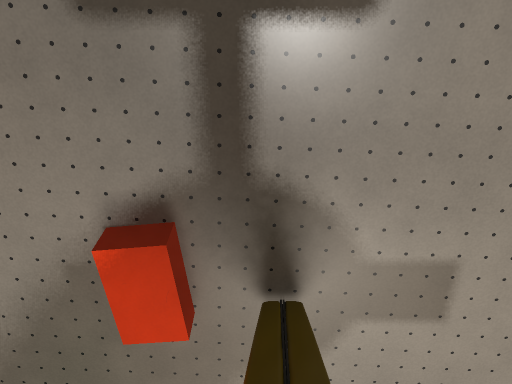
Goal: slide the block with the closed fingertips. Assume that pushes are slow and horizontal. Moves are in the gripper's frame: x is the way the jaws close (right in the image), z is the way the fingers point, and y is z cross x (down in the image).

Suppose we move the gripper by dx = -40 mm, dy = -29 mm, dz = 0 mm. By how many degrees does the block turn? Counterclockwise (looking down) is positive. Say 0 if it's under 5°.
33

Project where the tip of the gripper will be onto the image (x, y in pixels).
(142, 229)

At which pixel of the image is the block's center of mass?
(148, 284)

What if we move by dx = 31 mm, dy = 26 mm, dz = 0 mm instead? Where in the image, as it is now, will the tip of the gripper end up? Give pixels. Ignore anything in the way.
(373, 366)
